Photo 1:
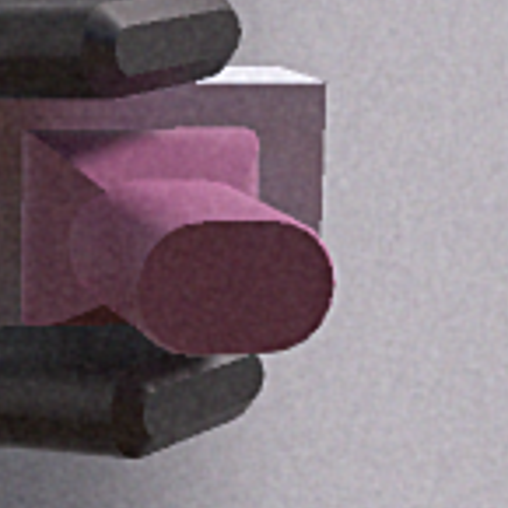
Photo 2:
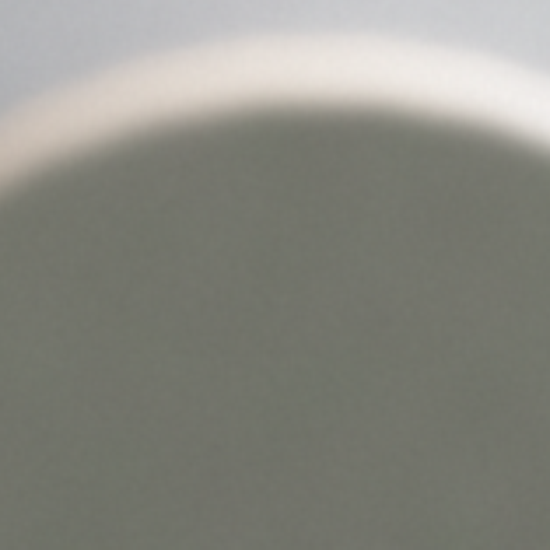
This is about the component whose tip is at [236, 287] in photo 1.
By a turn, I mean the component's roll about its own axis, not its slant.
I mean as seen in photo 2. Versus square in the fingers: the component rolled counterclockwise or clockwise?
counterclockwise
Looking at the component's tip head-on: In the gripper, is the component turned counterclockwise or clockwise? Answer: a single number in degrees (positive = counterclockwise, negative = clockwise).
-6
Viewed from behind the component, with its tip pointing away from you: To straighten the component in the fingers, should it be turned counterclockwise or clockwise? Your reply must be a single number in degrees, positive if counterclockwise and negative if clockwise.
-6
